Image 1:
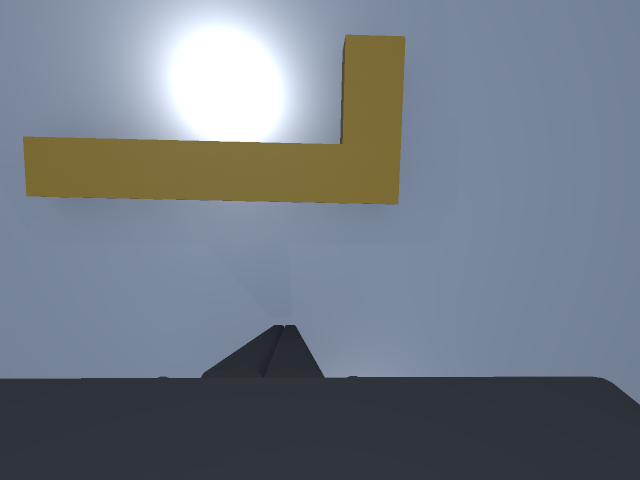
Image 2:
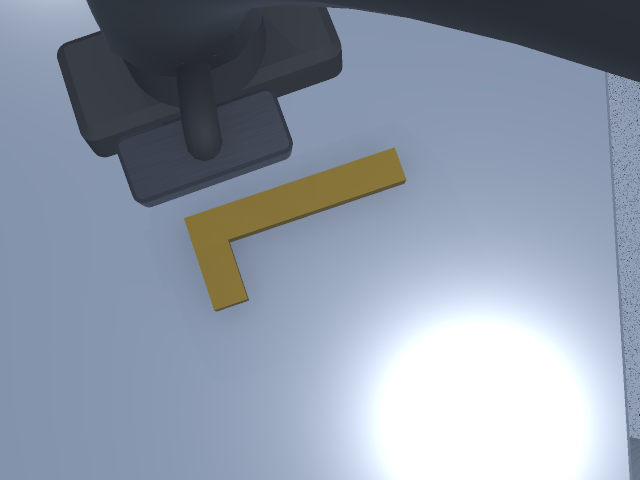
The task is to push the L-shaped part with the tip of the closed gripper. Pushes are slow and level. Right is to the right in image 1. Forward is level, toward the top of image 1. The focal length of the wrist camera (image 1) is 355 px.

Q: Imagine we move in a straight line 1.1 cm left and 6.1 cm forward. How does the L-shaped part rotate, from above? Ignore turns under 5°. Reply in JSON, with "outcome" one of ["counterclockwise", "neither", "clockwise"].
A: {"outcome": "neither"}

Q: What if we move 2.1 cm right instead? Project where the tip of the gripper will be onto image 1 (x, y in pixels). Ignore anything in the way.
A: [347, 334]
